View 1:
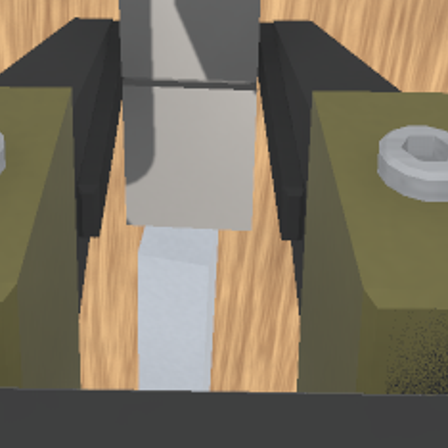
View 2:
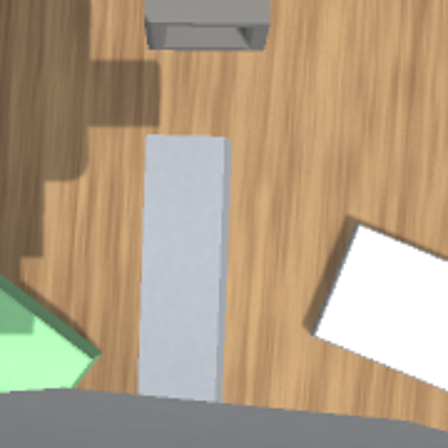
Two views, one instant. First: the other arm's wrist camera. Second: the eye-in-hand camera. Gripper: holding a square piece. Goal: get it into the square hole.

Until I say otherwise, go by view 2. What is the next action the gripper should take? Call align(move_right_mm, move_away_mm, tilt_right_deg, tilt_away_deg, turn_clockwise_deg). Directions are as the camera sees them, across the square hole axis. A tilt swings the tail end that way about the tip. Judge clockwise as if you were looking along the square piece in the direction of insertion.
align(1.6, -3.6, 1, -5, 7)
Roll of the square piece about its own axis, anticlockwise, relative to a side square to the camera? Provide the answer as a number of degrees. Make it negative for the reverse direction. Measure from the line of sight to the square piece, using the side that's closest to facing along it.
7.2
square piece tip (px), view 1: (179, 230)
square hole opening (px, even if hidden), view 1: (192, 184)
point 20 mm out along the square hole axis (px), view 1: (191, 320)
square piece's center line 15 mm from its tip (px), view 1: (177, 315)
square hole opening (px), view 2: (206, 37)
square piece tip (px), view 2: (190, 138)
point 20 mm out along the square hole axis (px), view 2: (205, 227)
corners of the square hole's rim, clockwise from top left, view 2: (163, 27), (250, 28), (247, 47), (165, 46)
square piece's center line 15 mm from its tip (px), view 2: (185, 279)
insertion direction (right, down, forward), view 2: [0.01, -1.00, 0.00]
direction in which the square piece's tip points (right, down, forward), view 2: [0.03, -1.00, -0.09]
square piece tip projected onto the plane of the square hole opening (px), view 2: (191, 45)
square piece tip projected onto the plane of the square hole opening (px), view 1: (179, 160)
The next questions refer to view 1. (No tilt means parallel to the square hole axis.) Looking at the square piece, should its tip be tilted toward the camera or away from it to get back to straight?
away
